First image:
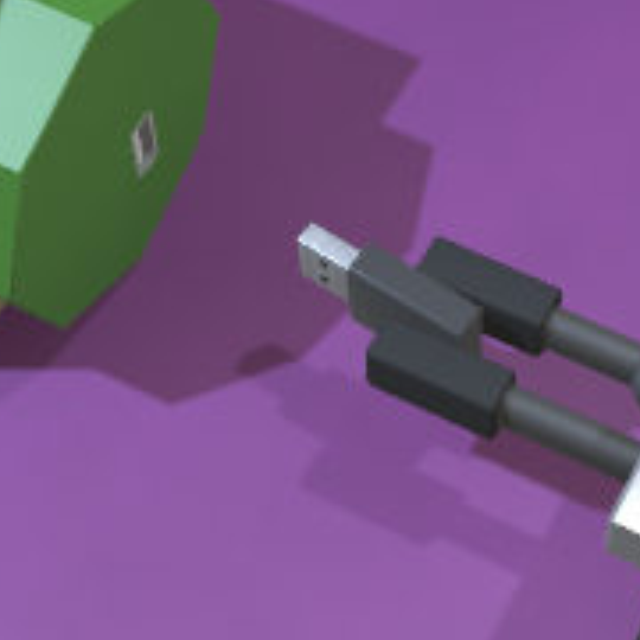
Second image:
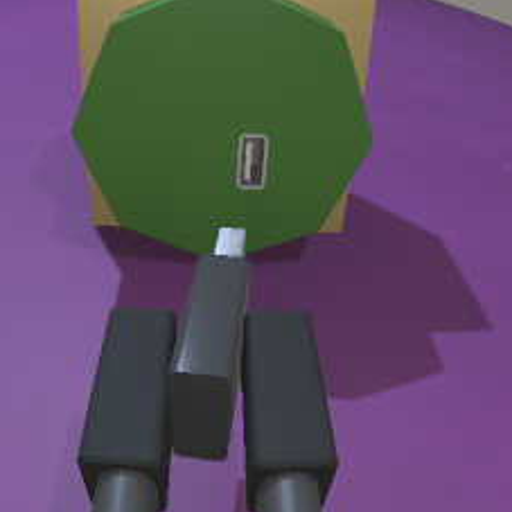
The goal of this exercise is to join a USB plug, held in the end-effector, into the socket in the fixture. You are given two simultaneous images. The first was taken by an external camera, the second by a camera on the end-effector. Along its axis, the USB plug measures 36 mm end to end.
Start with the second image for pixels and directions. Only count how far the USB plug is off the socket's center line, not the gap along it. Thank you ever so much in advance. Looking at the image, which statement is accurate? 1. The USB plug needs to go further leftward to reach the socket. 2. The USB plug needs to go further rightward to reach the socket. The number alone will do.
2
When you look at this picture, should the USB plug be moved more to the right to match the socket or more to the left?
right
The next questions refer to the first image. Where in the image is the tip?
(306, 247)
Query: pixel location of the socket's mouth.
(144, 144)
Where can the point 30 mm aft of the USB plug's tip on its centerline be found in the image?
(442, 330)
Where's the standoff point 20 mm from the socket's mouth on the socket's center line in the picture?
(237, 185)
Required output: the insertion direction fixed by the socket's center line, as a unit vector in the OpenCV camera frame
[-0.89, -0.39, 0.25]
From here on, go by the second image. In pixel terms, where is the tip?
(231, 256)
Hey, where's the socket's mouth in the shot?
(252, 162)
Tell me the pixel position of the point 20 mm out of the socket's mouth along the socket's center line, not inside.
(258, 204)
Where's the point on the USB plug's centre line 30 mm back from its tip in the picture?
(206, 385)
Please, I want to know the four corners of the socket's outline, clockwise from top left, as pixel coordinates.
(242, 137), (265, 138), (261, 186), (239, 185)
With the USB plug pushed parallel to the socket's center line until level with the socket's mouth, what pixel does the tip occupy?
(227, 164)
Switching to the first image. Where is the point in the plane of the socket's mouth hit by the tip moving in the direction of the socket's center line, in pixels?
(128, 169)
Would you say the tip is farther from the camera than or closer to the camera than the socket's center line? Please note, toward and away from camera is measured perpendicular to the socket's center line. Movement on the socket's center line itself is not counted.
Closer
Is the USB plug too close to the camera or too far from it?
Too close
